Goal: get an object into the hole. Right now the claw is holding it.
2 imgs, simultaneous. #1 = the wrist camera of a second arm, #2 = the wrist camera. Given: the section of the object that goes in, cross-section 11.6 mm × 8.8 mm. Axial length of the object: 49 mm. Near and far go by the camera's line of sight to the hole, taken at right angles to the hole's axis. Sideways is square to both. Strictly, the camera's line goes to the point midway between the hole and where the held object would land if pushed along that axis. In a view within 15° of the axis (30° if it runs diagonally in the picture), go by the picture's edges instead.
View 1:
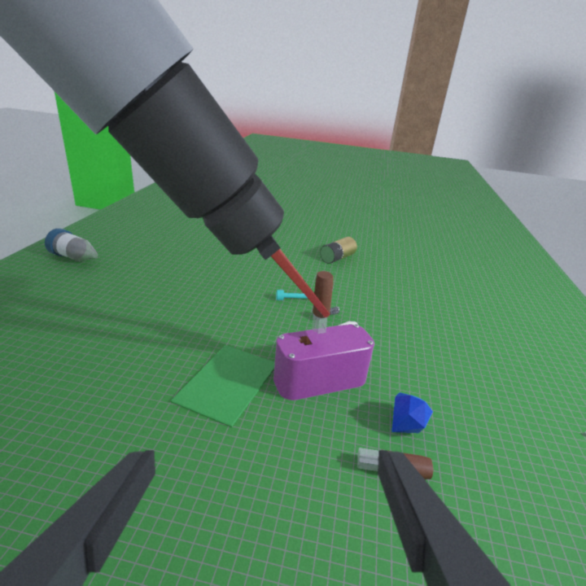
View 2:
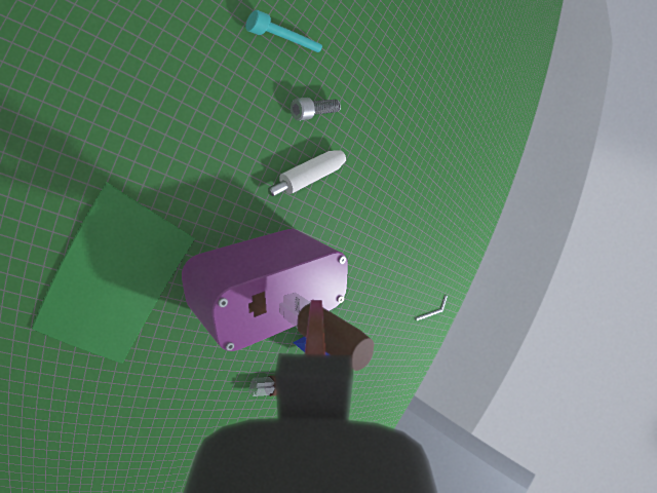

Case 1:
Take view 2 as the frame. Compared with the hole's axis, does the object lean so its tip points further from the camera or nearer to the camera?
Further
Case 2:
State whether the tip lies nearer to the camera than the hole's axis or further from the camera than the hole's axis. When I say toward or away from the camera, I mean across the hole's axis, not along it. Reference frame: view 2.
Further
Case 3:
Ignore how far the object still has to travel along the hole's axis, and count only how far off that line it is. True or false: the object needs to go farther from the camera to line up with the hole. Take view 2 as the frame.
False
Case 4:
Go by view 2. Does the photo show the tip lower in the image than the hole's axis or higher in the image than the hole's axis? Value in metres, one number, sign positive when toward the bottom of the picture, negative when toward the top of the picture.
-0.0086
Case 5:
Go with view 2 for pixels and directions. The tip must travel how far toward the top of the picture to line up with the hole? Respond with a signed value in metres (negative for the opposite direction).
-0.0086
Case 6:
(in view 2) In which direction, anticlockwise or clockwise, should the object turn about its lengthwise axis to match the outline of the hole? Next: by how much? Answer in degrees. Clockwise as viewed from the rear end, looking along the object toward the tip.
4° anticlockwise
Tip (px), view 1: (319, 329)
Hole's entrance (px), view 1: (306, 340)
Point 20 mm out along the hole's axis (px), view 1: (308, 319)
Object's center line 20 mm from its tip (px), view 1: (321, 308)
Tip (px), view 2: (289, 305)
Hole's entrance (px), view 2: (259, 304)
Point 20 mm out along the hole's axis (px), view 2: (283, 325)
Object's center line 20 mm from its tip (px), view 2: (315, 323)
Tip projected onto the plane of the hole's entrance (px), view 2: (278, 296)
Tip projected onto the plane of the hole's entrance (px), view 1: (318, 338)
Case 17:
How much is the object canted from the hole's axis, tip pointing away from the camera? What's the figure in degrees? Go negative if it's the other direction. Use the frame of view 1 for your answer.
-3
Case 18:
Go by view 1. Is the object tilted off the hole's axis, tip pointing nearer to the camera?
Yes
